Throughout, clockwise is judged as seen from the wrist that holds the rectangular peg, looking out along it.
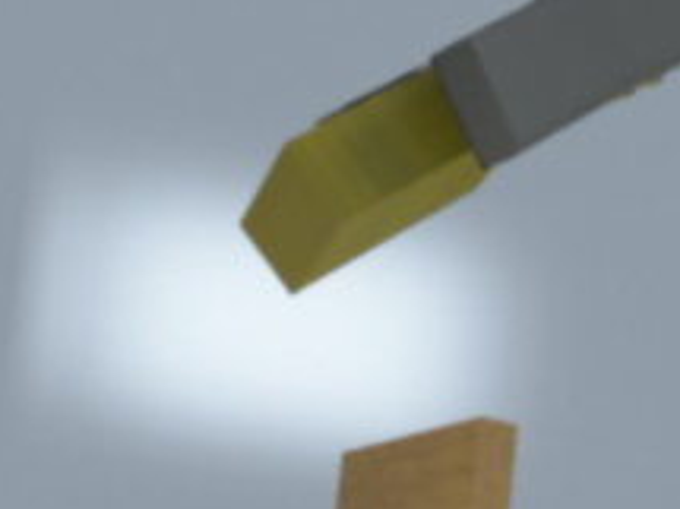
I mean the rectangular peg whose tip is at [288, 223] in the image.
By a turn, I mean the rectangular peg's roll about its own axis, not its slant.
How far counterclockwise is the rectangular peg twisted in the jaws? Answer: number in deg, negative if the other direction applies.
-16.9

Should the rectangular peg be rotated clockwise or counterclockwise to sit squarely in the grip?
counterclockwise
